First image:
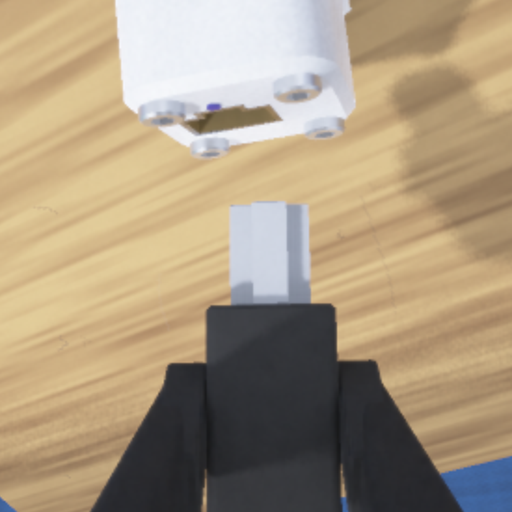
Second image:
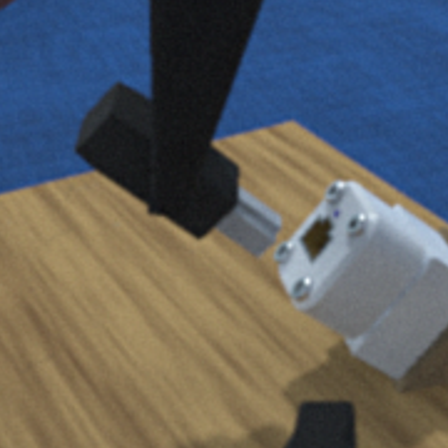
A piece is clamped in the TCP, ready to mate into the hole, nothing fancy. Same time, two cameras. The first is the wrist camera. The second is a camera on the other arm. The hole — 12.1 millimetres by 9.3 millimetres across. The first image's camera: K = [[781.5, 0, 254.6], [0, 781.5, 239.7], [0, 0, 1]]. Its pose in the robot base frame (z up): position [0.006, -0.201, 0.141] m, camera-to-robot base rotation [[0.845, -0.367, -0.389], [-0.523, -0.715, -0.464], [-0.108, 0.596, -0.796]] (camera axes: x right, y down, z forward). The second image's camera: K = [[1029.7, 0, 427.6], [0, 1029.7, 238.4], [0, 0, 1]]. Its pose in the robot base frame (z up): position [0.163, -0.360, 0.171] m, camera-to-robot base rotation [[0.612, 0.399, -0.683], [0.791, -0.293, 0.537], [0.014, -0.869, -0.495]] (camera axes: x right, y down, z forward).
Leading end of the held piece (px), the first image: (268, 207)
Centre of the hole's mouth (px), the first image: (230, 121)
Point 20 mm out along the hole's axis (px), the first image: (245, 254)
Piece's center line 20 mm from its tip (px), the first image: (271, 341)
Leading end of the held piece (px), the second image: (267, 236)
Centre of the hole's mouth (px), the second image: (316, 238)
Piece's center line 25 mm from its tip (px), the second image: (187, 179)
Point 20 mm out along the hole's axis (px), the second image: (256, 200)
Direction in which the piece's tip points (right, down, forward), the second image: [0.68, 0.54, 0.50]
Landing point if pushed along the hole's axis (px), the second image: (305, 260)
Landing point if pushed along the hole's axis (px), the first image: (259, 126)
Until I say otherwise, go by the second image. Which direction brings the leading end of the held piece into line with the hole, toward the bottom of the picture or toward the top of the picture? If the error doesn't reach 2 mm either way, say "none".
Up
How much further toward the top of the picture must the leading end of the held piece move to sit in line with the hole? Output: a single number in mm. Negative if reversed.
+6.1
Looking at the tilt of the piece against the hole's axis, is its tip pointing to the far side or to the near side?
Near side
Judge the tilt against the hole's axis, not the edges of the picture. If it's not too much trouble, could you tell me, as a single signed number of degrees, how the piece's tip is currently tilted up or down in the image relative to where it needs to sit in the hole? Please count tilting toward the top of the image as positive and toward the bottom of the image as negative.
-3.0°
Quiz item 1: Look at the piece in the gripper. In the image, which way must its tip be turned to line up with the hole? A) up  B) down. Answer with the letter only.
A
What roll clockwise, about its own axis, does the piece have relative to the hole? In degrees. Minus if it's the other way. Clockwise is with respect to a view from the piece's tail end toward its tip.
+13.3
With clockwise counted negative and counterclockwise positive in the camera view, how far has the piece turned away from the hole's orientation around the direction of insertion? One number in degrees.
-13.3°
